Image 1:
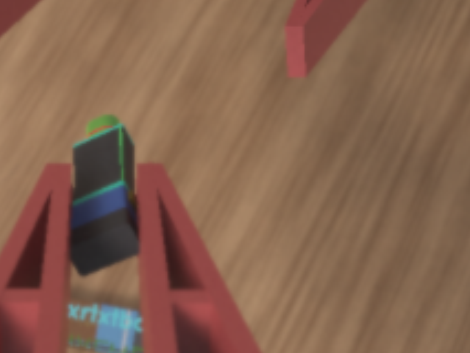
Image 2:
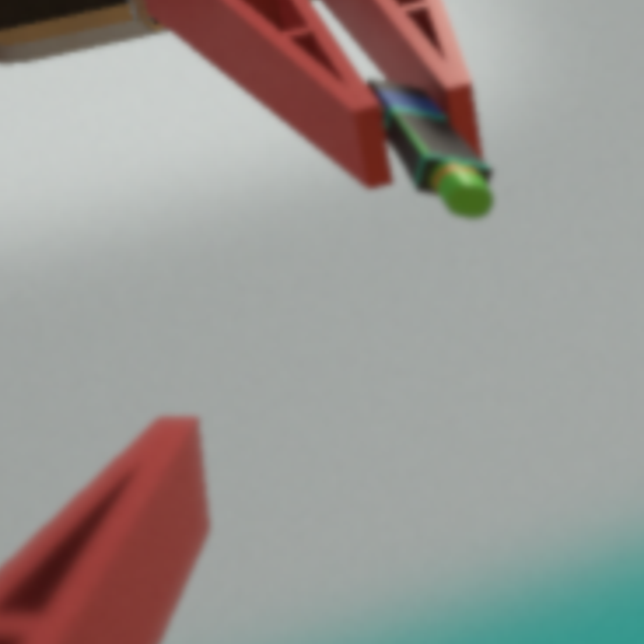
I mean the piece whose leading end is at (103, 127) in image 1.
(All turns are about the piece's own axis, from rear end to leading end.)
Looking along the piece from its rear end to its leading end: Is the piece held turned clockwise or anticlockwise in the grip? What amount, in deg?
26° anticlockwise
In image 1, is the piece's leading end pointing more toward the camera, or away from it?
away
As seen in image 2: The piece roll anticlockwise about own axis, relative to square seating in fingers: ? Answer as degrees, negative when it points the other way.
-26
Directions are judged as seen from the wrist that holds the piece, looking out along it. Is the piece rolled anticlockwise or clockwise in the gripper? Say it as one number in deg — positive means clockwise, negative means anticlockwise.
-26
